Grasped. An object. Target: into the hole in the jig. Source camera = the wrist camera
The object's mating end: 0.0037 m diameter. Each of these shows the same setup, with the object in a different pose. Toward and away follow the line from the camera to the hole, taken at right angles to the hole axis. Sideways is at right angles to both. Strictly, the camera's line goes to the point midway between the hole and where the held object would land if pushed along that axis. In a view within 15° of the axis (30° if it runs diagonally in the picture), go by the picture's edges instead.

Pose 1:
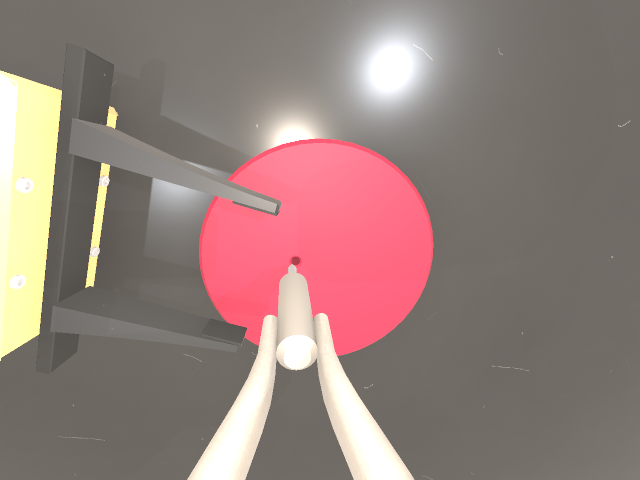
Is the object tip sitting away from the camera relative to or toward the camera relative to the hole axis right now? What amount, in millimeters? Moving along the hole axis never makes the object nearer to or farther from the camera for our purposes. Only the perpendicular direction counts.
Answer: toward, 0.5 mm
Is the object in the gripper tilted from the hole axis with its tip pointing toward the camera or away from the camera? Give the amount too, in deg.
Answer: away, 1°
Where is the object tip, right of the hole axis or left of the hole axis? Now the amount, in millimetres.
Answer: left, 1.7 mm
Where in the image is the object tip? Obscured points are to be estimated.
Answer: [292, 264]
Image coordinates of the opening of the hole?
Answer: [295, 261]
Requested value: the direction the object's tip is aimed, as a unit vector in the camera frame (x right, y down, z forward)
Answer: [-0.10, -0.31, 0.95]

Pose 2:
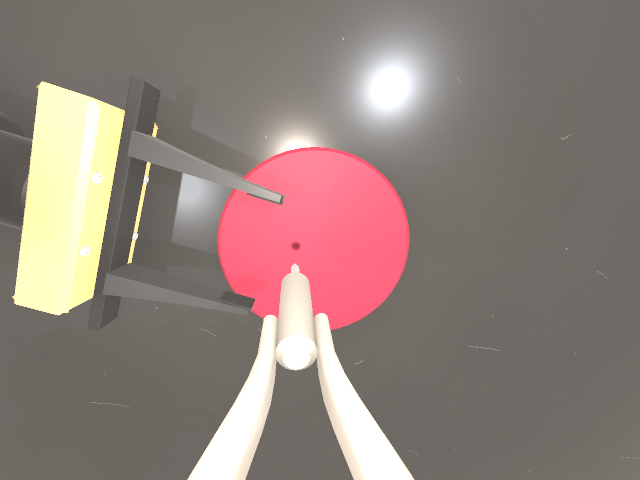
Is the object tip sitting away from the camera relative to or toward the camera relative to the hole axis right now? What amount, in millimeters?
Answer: toward, 2.6 mm
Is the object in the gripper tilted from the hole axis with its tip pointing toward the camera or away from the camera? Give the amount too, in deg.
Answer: toward, 2°
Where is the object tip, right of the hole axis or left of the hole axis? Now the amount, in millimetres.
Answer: left, 0.2 mm
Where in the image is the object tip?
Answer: [295, 264]
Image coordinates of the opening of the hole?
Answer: [295, 246]
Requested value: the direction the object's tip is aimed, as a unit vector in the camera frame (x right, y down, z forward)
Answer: [-0.07, -0.31, 0.95]

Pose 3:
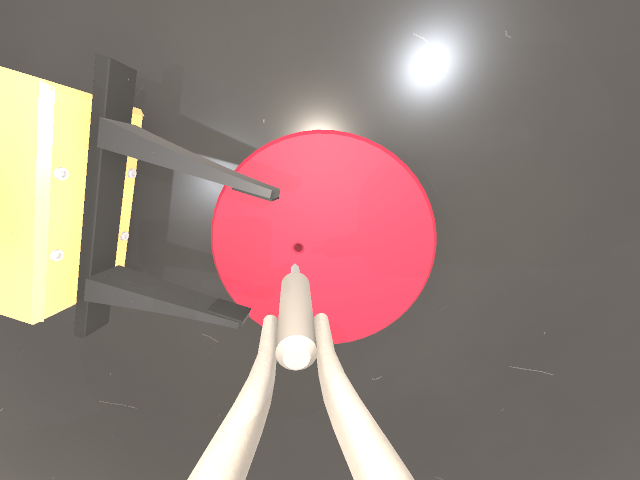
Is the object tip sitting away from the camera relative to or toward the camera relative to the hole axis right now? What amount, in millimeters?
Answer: away, 2.9 mm
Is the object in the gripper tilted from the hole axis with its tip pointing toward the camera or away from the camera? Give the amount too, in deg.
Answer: away, 3°
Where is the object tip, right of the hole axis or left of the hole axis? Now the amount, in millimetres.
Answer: right, 1.1 mm
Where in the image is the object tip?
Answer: [295, 264]
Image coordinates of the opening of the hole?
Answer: [298, 248]
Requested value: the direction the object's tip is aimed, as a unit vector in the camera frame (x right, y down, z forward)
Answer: [-0.07, -0.31, 0.95]

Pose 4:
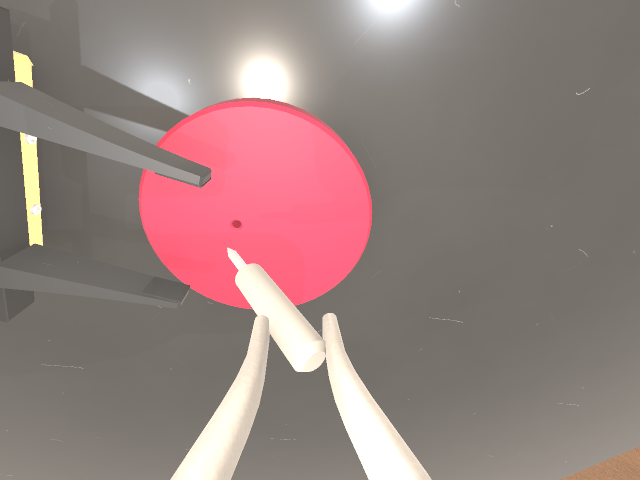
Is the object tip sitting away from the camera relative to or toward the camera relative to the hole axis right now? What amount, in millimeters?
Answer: toward, 2.5 mm
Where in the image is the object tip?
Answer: [227, 248]
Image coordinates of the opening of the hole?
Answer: [236, 225]
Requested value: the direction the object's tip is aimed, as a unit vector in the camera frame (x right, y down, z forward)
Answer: [-0.56, -0.46, 0.69]

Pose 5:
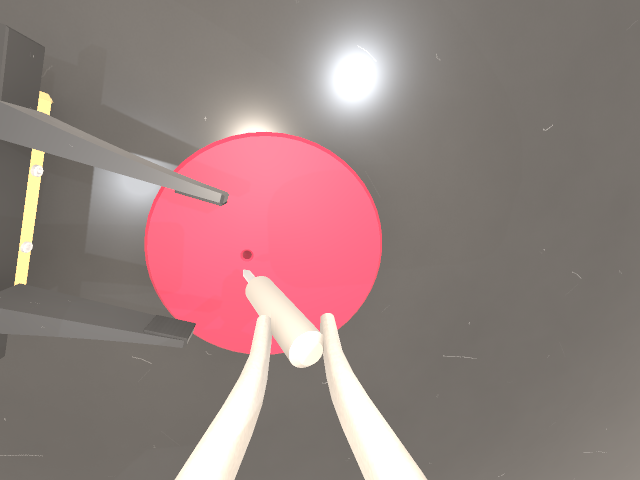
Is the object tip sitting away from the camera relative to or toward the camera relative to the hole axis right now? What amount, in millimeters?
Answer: away, 3.1 mm
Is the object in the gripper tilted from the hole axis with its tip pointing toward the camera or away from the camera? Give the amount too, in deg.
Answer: away, 4°
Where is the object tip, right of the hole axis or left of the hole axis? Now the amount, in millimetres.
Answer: left, 0.4 mm
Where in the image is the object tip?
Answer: [243, 270]
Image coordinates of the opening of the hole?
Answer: [247, 255]
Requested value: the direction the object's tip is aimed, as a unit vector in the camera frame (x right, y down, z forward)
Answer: [-0.47, -0.27, 0.84]

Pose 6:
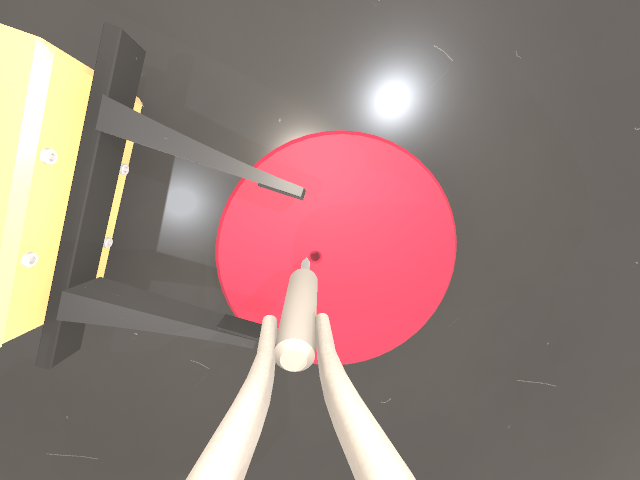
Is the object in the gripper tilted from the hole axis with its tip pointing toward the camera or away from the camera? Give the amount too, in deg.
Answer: toward, 7°
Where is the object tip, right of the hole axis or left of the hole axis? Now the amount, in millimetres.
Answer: left, 4.1 mm
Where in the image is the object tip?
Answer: [306, 258]
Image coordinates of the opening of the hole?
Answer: [315, 257]
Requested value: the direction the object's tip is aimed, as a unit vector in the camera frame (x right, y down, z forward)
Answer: [0.02, -0.37, 0.93]

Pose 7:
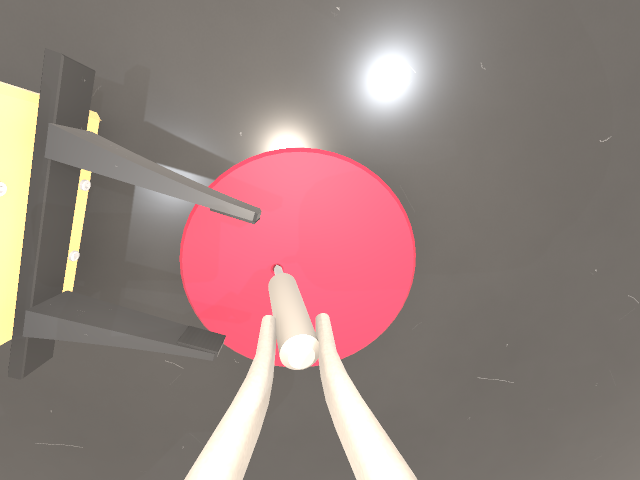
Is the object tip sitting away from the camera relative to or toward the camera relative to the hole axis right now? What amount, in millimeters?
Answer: toward, 3.9 mm
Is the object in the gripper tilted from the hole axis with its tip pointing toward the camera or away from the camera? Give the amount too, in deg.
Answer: away, 1°
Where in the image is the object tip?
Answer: [276, 265]
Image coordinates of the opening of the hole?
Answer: [277, 269]
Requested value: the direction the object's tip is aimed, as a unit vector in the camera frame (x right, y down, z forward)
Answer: [-0.22, -0.31, 0.93]
